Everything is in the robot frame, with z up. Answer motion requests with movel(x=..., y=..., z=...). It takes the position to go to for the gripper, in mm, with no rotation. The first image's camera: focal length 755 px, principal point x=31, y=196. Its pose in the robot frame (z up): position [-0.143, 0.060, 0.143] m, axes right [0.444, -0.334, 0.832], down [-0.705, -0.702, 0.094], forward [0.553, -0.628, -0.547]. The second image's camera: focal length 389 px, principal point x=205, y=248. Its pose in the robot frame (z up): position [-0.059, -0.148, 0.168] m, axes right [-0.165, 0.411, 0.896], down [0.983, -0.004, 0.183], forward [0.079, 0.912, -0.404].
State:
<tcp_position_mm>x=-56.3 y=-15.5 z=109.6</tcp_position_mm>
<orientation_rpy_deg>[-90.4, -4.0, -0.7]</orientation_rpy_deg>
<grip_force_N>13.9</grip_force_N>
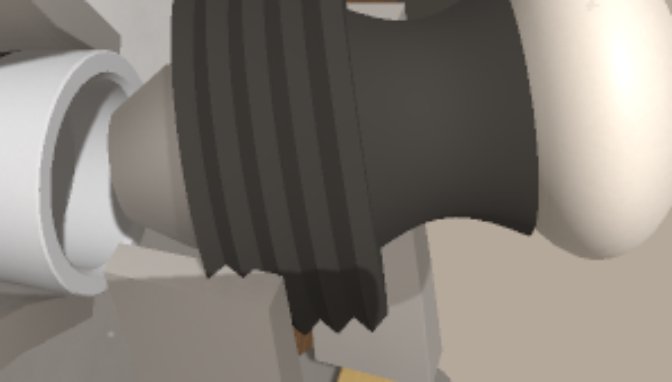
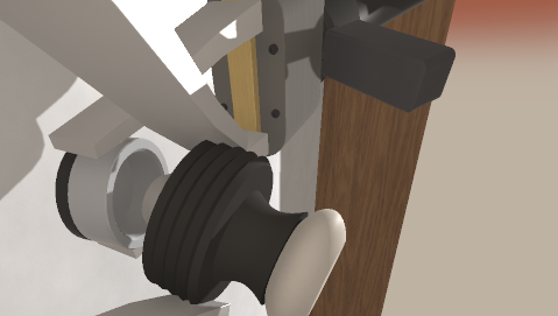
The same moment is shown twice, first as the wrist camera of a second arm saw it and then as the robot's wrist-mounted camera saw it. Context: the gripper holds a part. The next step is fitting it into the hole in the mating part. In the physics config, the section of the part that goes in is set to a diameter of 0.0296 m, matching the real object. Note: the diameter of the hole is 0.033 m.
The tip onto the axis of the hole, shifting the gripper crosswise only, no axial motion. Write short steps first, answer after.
Now at x=-56.3 y=-15.5 z=109.6
Move by x=-0.1 y=-2.9 z=0.0
x: -56.3 - 0.1 = -56.4
y: -15.5 - 2.9 = -18.4
z: 109.6 + 0.0 = 109.6
Final answer: movel(x=-56.4, y=-18.4, z=109.6)
